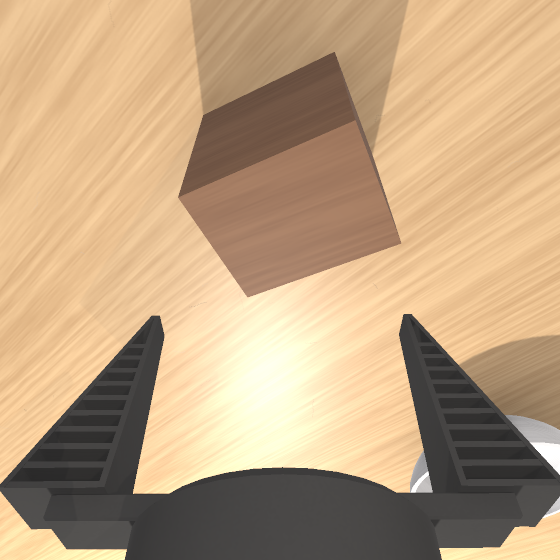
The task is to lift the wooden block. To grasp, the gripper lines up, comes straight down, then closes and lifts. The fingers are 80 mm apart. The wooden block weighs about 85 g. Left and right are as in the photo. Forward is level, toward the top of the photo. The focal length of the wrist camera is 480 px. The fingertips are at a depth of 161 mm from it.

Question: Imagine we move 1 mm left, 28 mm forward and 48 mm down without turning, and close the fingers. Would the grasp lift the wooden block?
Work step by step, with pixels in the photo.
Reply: Open fingertips: (172, 179) and (386, 178)
Their height above the table: 20 mm
Way in: clear.
The fingers overlap it by 40 mm from their tips.
Width at the pads: 62 mm
Once gripped, the pads press on it about 10° from head-on.
Weight: about 85 g
Center of mass: (291, 172), 11 mm horizontally from the middle of where it's gripped
The pads can hold that.
Answer: Yes

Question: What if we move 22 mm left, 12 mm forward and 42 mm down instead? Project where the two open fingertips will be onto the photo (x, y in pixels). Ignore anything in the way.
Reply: (121, 224) and (329, 222)

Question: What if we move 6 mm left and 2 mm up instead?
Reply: (143, 330) and (384, 329)

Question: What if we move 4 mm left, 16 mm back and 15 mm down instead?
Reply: (165, 327) and (376, 326)

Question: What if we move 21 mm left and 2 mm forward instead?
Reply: (97, 320) and (338, 319)
